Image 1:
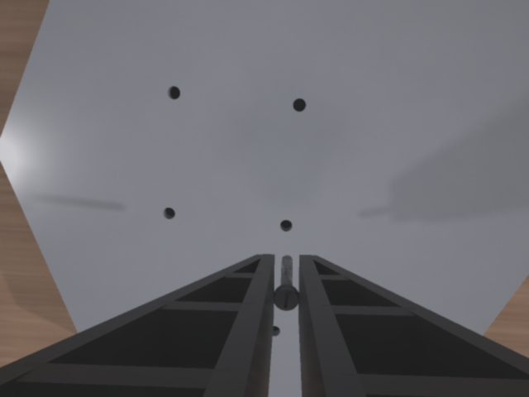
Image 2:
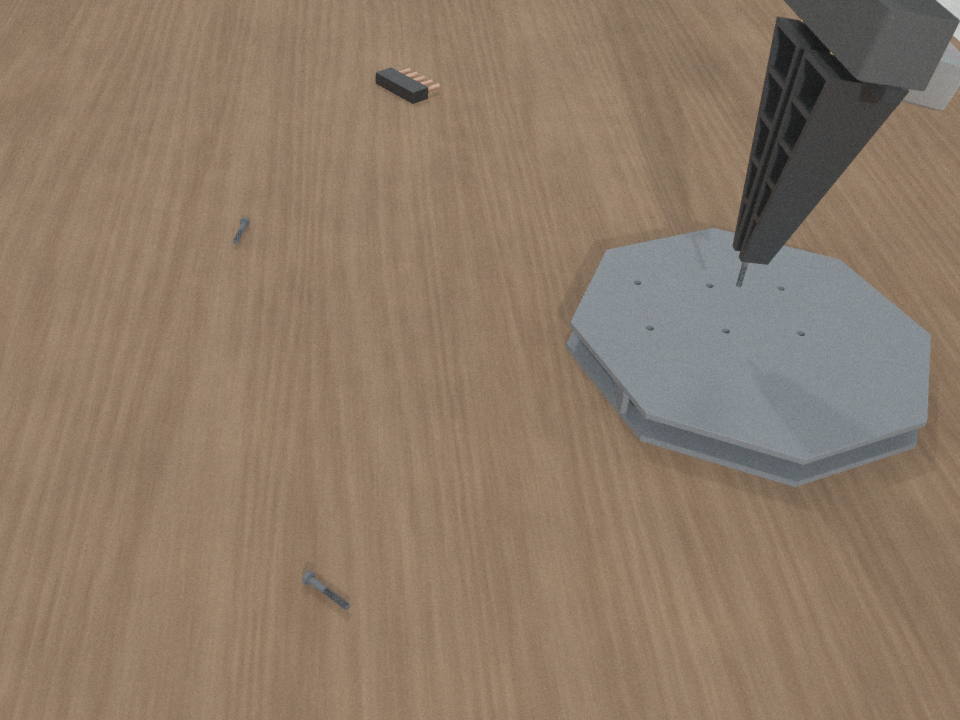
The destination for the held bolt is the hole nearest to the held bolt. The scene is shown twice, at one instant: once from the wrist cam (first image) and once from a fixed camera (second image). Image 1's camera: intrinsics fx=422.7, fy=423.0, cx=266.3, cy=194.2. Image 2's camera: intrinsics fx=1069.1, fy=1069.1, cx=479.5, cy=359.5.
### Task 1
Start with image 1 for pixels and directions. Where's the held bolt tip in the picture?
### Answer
(287, 259)
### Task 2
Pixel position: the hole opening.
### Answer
(286, 225)
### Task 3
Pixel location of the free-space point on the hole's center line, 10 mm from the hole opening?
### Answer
(285, 235)
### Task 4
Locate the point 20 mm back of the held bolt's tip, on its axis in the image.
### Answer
(286, 293)
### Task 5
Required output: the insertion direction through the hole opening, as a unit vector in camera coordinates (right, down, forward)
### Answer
[0.05, -0.24, 0.97]
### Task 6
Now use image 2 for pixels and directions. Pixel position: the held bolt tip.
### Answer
(738, 285)
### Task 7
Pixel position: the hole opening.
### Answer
(725, 330)
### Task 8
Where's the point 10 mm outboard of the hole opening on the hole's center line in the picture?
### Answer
(730, 315)
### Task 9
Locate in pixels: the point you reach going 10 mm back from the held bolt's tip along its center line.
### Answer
(743, 269)
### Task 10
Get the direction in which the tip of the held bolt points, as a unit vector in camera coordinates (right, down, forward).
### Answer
[-0.08, 0.77, 0.63]
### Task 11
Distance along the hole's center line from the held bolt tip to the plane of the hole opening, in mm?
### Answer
29.3 mm
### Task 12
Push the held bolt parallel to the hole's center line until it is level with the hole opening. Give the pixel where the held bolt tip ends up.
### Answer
(725, 331)
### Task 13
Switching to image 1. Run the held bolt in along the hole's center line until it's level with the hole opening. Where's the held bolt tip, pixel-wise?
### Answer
(287, 226)
